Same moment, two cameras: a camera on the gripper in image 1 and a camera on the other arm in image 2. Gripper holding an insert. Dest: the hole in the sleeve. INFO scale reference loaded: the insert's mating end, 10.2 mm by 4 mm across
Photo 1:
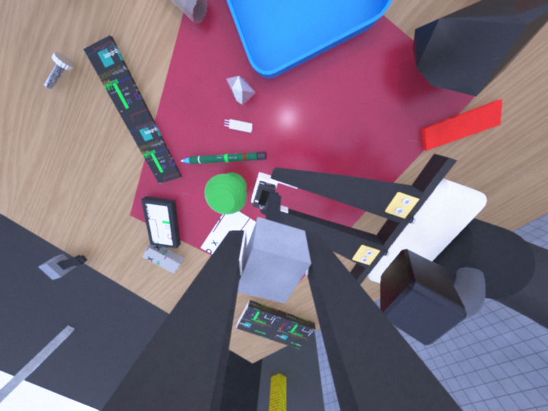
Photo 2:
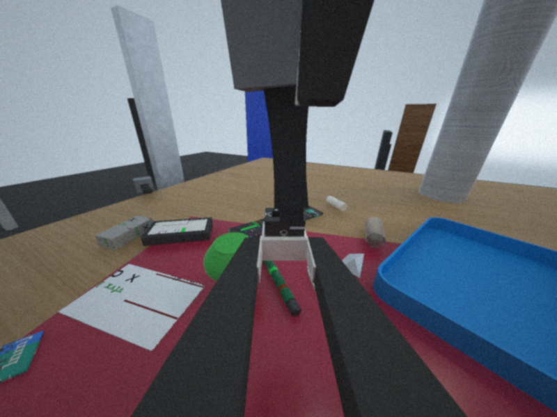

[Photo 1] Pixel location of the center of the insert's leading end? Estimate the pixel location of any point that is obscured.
(273, 197)
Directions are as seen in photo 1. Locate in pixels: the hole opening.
(263, 198)
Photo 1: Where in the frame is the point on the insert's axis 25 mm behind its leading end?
(272, 217)
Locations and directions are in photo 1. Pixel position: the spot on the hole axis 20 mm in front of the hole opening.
(263, 211)
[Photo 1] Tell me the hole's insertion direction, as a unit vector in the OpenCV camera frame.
[-0.01, -0.47, 0.88]
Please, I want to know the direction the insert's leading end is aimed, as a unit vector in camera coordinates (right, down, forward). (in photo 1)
[0.03, -0.53, 0.85]
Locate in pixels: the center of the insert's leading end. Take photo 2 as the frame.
(291, 220)
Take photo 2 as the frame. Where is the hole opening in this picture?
(284, 213)
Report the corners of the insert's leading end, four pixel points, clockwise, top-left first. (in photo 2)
(280, 218), (302, 217), (302, 222), (280, 223)
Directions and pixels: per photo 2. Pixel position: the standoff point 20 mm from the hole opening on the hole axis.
(285, 173)
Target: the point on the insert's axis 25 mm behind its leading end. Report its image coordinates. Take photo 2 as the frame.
(289, 164)
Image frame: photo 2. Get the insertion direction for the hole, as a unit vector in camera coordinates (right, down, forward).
[0.00, 0.86, 0.52]
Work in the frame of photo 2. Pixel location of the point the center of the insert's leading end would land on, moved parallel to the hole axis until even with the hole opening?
(291, 221)
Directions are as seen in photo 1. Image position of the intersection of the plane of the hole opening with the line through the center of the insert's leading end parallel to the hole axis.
(273, 197)
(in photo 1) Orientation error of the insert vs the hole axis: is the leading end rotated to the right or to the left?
right
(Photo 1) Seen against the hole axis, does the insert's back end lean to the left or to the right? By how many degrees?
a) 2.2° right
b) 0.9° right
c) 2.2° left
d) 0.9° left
c
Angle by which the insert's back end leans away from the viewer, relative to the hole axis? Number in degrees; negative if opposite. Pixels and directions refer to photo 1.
3.8
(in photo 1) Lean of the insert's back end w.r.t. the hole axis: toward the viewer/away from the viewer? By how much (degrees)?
3.8° away
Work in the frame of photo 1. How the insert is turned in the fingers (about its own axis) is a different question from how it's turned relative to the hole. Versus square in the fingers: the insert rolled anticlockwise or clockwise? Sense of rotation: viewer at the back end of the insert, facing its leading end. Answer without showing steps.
clockwise
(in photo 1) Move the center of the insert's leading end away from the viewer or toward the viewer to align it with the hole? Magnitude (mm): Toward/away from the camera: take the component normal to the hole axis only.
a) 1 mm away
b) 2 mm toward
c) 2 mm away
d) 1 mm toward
a
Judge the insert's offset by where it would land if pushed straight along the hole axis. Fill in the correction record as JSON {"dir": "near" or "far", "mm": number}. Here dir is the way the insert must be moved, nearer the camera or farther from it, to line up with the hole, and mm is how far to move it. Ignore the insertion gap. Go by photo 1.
{"dir": "far", "mm": 1}
